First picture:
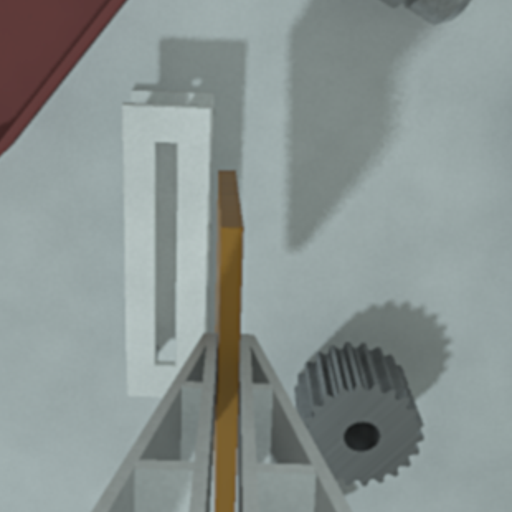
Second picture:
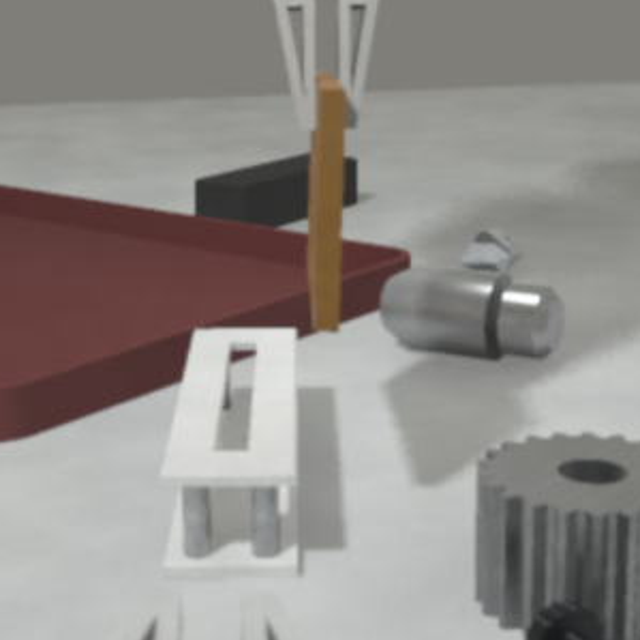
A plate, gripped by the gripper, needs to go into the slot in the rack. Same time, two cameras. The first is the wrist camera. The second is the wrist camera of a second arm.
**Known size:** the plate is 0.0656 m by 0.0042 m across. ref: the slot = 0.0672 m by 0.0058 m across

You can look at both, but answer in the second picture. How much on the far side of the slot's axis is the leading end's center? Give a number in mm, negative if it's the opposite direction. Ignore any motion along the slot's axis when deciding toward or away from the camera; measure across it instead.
-1
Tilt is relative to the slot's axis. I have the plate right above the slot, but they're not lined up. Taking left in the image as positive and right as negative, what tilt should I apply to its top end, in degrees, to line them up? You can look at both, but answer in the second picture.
2°
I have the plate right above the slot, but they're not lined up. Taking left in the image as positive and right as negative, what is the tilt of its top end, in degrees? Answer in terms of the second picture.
-2°
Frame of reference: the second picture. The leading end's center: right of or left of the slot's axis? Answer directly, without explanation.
Right
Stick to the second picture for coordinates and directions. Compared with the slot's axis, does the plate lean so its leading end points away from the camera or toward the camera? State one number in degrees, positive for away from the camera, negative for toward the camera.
-4
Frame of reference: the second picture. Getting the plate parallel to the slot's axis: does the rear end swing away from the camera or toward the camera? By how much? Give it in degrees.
Toward, 4°
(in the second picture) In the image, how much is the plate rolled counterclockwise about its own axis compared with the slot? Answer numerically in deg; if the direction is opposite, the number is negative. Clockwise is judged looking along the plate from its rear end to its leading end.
1
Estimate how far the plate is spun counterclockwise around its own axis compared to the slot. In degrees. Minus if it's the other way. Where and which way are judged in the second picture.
1
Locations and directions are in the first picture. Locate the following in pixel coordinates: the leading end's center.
[224, 297]
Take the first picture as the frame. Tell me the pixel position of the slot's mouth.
[165, 260]
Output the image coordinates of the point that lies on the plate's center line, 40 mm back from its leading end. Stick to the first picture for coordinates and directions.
[228, 385]
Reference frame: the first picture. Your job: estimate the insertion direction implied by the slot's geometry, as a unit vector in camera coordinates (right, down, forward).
[0.01, -0.33, 0.94]
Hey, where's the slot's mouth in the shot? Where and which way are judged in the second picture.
[238, 389]
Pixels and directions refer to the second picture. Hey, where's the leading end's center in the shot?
[321, 296]
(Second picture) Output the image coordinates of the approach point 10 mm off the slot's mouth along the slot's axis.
[237, 340]
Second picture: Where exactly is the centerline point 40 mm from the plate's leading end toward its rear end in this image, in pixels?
[327, 87]
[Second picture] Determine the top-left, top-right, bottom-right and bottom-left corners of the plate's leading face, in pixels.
[307, 267], [326, 268], [338, 332], [314, 332]
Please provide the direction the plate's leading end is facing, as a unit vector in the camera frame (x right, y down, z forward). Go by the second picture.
[-0.02, 0.99, 0.16]
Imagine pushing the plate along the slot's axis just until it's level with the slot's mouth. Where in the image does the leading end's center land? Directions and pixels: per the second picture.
[322, 389]
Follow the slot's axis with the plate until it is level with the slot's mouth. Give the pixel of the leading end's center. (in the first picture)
[225, 264]
